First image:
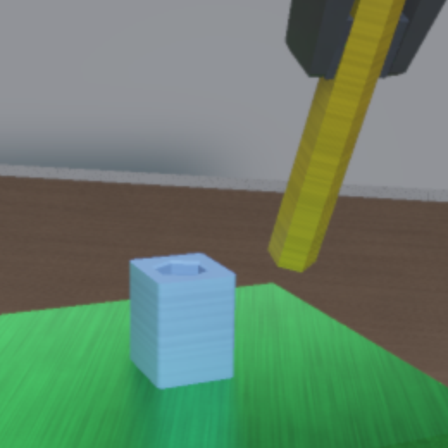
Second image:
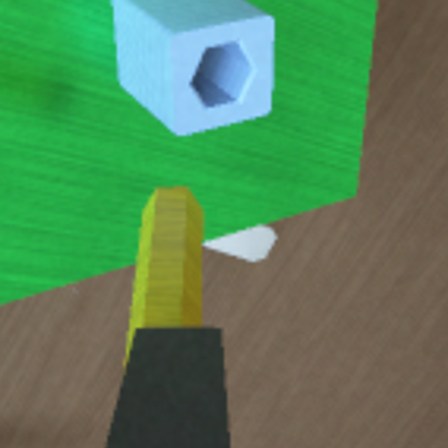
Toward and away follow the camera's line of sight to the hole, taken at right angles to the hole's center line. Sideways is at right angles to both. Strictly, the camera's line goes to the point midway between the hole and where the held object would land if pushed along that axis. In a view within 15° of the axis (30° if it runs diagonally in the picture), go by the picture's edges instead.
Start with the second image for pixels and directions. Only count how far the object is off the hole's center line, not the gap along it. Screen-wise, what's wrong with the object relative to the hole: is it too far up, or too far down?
It's too far down on the screen.
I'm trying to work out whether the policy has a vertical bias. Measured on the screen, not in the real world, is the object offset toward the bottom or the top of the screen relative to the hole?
Bottom
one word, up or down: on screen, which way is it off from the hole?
down
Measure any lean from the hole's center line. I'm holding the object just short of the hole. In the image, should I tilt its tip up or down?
Down
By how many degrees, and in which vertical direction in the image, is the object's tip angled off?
20° up
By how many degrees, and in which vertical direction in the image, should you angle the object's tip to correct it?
20° down
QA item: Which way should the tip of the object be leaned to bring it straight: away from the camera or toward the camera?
The tip should be leaned 21° toward the camera.
